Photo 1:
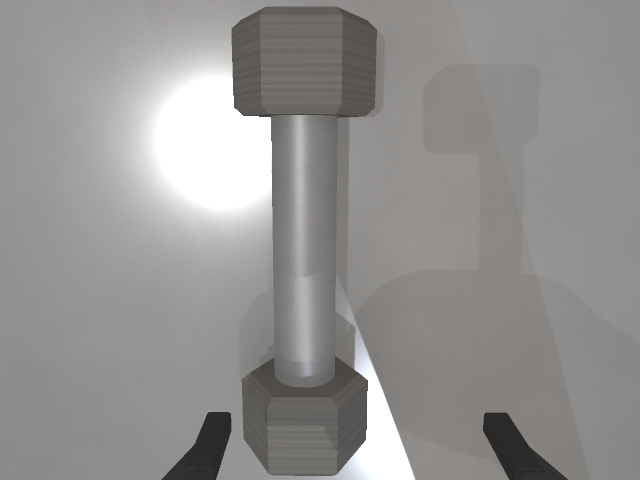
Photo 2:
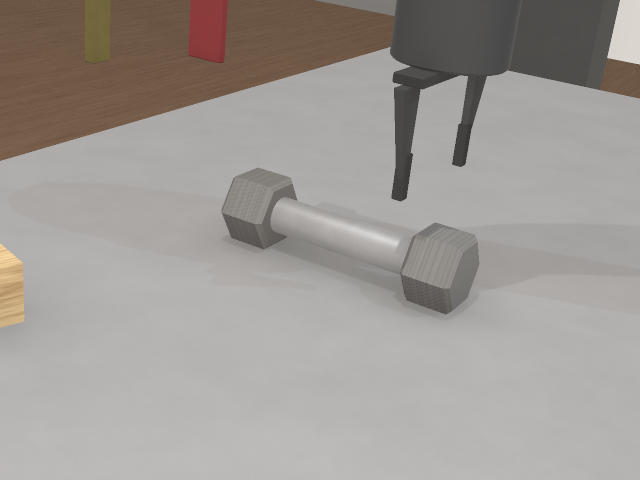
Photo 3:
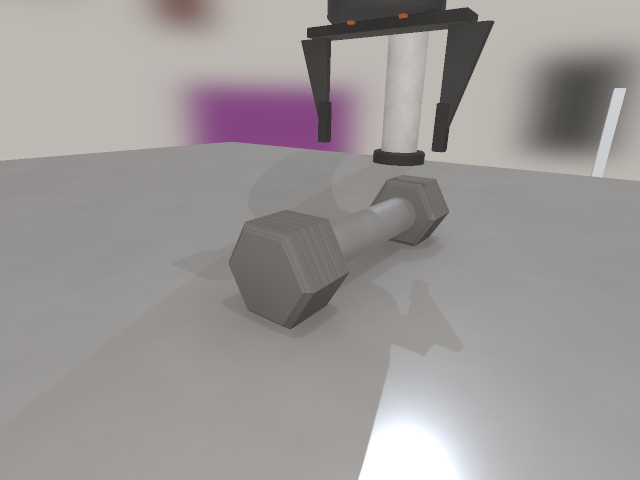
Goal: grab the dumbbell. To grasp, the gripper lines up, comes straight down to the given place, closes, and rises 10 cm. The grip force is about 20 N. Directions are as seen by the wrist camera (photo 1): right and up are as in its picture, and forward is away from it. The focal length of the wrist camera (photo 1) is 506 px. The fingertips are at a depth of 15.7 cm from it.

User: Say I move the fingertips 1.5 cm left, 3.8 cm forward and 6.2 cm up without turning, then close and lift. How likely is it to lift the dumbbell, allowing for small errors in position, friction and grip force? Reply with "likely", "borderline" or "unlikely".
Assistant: likely
